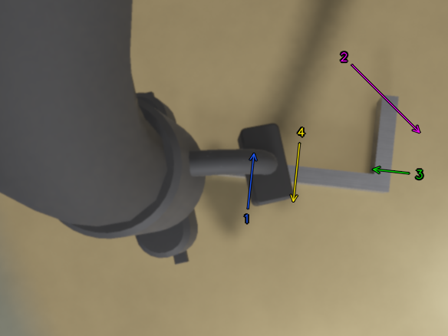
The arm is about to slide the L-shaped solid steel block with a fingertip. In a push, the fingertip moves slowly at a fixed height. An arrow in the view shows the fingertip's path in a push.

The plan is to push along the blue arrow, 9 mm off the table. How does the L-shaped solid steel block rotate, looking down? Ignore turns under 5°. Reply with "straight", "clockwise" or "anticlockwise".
clockwise

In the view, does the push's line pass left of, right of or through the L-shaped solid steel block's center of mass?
Left of it

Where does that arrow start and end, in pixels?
From (247, 208) to (253, 153)
